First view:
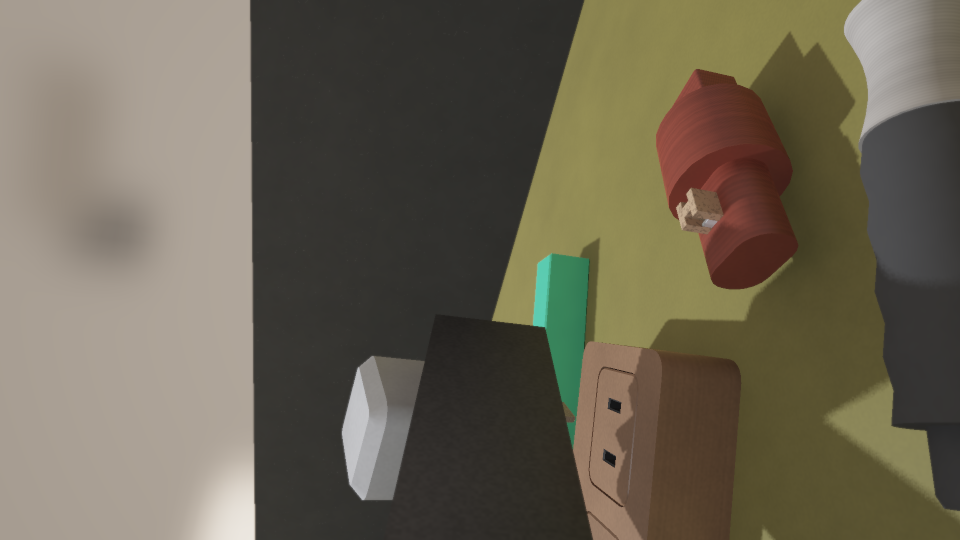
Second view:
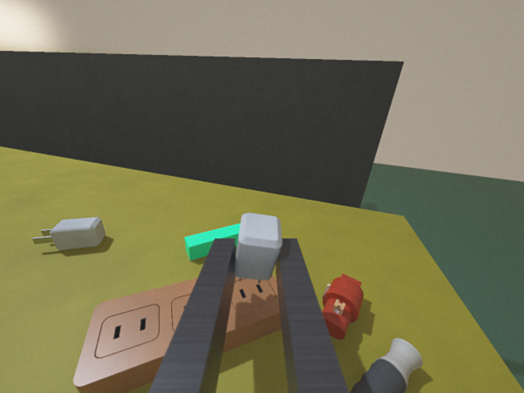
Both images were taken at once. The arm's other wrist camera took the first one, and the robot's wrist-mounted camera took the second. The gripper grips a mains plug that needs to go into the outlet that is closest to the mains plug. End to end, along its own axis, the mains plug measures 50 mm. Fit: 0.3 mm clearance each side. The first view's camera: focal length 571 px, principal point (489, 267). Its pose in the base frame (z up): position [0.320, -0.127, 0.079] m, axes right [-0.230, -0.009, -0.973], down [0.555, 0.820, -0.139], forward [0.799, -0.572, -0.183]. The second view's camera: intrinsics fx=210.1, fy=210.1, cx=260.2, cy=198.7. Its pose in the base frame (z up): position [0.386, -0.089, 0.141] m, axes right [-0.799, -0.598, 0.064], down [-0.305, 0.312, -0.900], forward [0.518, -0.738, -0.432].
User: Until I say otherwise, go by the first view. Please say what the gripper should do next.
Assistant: Tilt the mains plug's rear end 13 deg further from the camera, pivoting on its tip. Roll it 24 deg anticlockwise, as seen from its rear end. Shift the mains plug 1.8 mm toward the top of the picture. Then guide it straight in.

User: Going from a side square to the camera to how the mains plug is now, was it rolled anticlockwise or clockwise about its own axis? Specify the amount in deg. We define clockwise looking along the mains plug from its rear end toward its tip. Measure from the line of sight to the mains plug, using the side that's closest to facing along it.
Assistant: clockwise, 35 deg

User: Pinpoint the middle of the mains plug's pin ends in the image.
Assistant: (561, 434)

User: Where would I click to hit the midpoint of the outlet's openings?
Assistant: (611, 431)

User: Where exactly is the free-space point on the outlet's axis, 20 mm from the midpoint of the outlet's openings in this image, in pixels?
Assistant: (533, 424)

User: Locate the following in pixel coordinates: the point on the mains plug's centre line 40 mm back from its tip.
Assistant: (400, 426)

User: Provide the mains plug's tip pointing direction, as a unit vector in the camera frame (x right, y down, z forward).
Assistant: [0.90, 0.16, 0.39]

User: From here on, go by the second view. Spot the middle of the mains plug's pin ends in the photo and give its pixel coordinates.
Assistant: (249, 278)

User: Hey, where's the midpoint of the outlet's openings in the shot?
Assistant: (251, 290)

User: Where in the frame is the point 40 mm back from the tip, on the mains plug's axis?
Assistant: (258, 238)

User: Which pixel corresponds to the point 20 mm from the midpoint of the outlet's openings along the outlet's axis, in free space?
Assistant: (252, 269)

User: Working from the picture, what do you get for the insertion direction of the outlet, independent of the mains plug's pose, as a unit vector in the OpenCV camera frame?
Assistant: [-0.06, 0.90, 0.43]

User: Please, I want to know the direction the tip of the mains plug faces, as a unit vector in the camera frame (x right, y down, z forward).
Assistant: [-0.16, 0.79, 0.60]

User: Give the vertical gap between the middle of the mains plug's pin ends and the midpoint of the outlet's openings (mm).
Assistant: 12.9 mm

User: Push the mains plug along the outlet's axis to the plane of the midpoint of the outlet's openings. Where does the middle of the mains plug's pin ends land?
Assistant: (249, 291)

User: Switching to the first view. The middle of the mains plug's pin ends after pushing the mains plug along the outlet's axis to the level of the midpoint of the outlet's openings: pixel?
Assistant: (611, 439)

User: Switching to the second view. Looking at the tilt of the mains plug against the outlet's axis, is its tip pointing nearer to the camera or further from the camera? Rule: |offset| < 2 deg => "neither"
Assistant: further

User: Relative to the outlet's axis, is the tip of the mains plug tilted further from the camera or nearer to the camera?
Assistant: further

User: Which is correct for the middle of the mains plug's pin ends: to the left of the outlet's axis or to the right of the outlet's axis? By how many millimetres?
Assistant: left, 1.5 mm
